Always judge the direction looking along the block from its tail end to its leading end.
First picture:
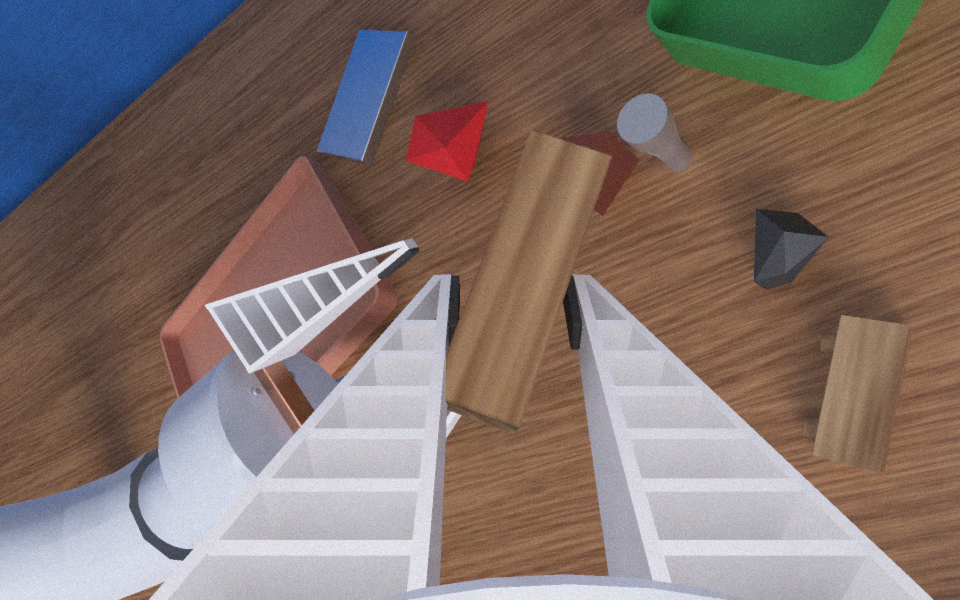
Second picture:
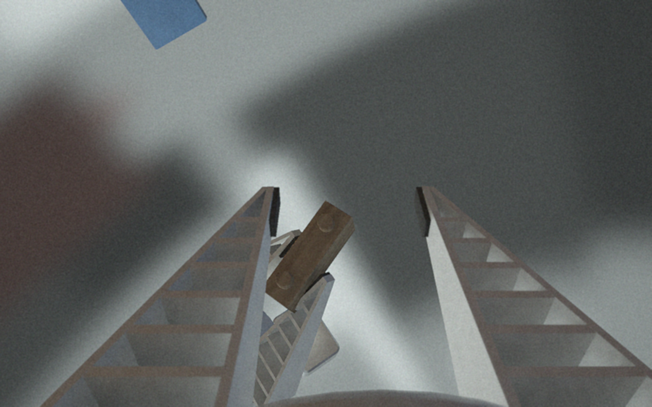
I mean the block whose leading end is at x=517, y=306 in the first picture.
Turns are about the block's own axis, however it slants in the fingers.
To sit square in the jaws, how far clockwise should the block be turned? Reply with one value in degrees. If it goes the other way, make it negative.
-20
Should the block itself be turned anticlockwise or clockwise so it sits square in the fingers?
Anticlockwise
